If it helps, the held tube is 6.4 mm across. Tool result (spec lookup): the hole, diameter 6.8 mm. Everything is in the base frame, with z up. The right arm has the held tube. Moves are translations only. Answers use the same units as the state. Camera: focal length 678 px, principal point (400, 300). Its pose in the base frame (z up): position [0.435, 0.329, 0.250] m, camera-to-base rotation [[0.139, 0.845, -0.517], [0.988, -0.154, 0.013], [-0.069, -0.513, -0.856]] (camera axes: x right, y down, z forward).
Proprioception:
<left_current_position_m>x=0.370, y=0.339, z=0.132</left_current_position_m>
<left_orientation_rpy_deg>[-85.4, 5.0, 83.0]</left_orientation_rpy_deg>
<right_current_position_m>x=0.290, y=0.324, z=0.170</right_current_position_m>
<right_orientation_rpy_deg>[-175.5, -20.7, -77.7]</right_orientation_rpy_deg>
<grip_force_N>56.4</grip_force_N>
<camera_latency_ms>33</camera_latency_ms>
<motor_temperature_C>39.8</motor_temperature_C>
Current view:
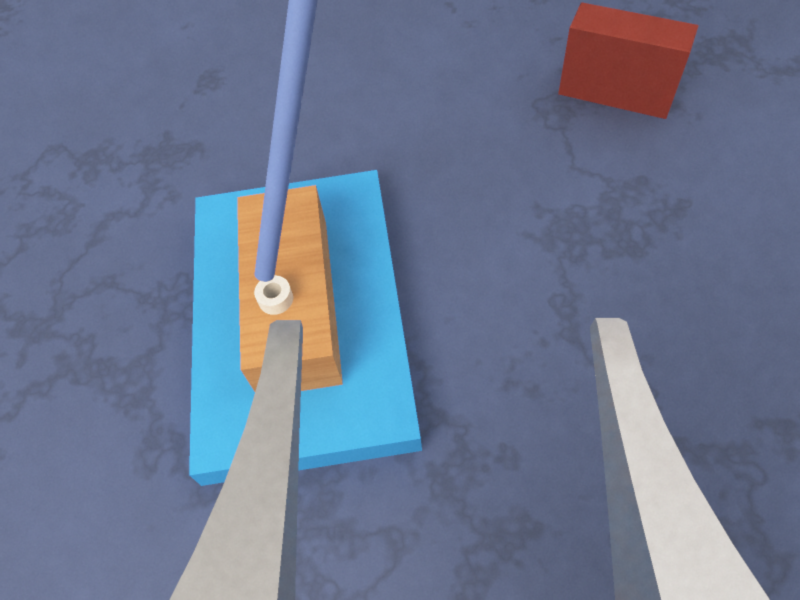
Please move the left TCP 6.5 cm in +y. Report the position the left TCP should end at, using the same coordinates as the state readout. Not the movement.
x=0.370, y=0.404, z=0.132
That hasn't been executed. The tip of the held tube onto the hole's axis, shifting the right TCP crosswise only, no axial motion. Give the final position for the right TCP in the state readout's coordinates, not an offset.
x=0.280, y=0.321, z=0.170
